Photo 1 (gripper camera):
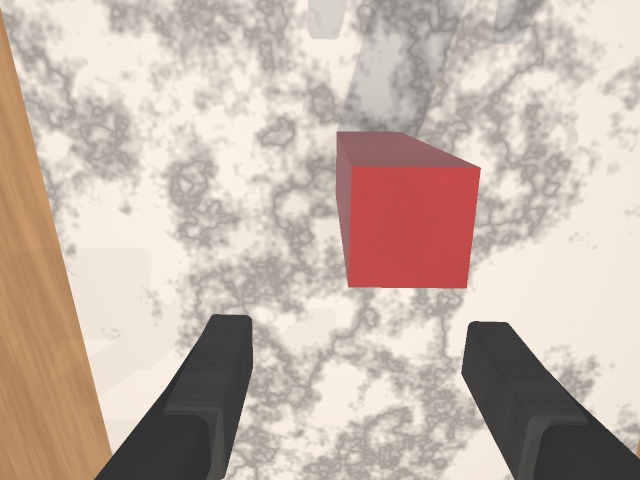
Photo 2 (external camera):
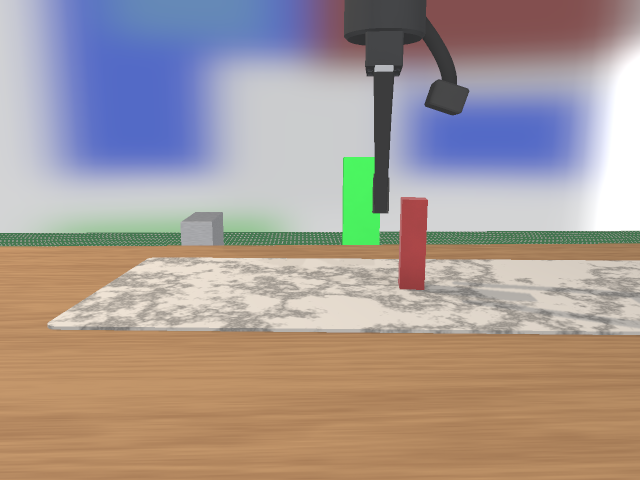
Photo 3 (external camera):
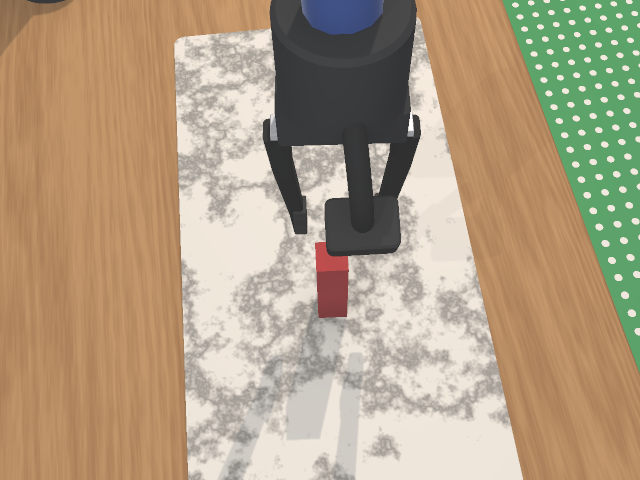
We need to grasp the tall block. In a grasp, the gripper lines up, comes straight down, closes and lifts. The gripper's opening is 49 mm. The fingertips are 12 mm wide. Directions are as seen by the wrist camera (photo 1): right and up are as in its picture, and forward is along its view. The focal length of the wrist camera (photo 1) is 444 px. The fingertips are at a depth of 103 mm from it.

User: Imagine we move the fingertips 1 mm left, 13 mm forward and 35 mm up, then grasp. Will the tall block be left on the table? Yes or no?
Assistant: No
